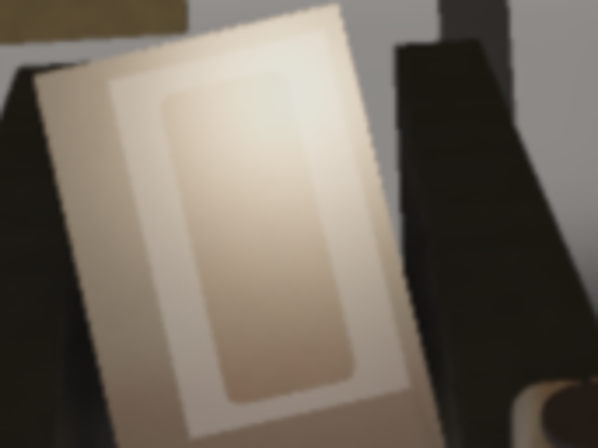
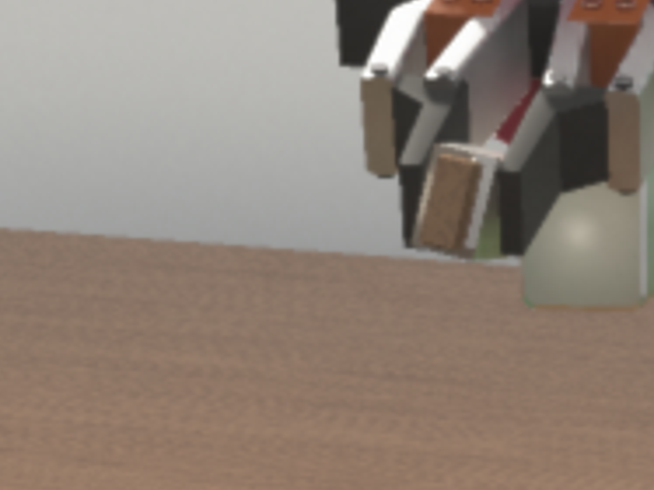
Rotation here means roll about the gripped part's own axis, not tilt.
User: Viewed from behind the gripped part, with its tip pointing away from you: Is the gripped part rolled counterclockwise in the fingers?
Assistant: yes
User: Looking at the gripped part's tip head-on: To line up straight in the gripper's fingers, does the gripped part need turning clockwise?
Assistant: no
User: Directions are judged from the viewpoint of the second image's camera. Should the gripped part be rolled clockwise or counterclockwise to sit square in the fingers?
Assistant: counterclockwise
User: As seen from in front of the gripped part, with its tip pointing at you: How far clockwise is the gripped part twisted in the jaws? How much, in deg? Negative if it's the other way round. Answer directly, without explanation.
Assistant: 10
